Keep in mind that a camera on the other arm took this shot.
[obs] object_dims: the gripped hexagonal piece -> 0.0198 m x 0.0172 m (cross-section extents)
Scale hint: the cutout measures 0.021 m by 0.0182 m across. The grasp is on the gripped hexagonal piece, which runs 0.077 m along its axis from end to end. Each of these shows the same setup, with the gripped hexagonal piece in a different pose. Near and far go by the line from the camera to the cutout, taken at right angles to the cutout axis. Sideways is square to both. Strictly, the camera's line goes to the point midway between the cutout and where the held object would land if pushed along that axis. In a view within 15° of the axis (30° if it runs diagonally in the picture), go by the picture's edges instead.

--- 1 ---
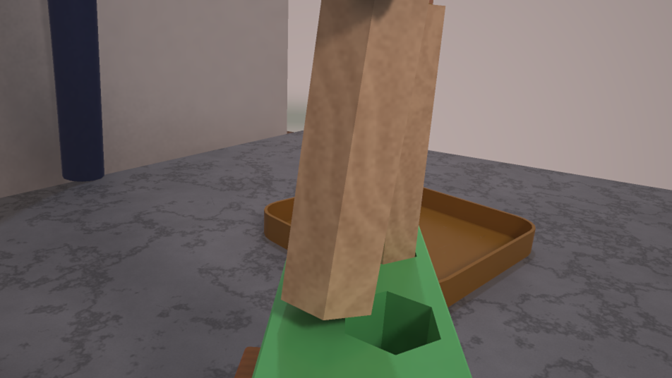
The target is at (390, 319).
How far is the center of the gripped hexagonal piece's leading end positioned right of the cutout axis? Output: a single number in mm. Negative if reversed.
-13

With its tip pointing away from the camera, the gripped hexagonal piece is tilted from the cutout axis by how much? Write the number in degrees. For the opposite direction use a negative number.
-7

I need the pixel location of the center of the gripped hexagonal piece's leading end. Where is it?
(328, 295)

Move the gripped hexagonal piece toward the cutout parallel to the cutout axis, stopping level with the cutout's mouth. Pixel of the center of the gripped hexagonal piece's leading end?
(327, 313)

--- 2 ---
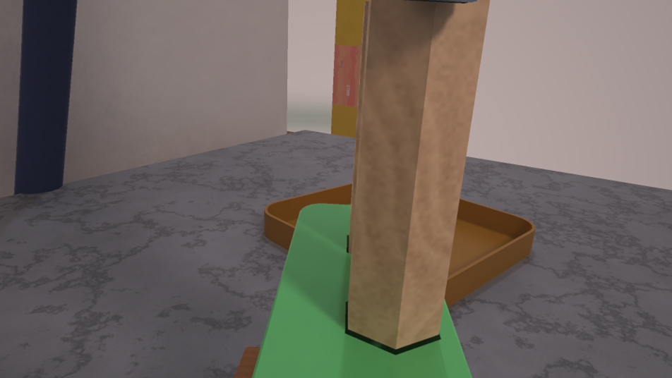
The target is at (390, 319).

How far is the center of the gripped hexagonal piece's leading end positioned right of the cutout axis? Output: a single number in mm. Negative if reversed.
0

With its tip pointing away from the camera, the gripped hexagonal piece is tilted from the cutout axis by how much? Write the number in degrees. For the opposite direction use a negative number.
0

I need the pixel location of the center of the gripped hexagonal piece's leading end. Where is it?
(391, 316)

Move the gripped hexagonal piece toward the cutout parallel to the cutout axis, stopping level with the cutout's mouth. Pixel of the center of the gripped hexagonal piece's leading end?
(390, 319)

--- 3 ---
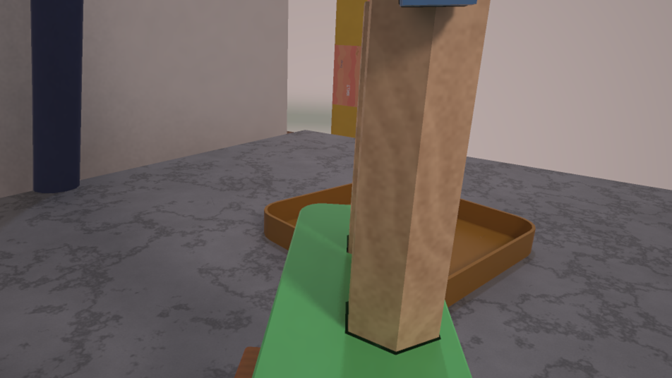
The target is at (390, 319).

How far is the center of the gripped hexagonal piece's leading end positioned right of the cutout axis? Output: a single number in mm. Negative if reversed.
0

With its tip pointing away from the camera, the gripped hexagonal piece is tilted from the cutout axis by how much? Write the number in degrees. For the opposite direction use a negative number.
0

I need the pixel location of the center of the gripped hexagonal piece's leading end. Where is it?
(391, 318)

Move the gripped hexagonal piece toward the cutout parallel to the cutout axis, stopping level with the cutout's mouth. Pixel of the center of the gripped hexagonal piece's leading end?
(391, 319)

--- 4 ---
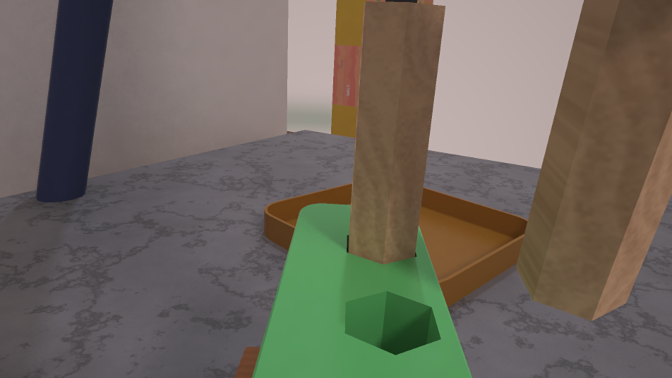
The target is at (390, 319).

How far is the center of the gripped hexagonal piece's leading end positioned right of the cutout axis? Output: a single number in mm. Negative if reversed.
31

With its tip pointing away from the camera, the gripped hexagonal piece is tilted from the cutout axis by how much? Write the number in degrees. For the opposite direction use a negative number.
9

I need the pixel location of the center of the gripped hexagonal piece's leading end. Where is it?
(568, 284)

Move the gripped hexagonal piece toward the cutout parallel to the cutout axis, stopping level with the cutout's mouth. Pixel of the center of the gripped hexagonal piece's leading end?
(557, 323)
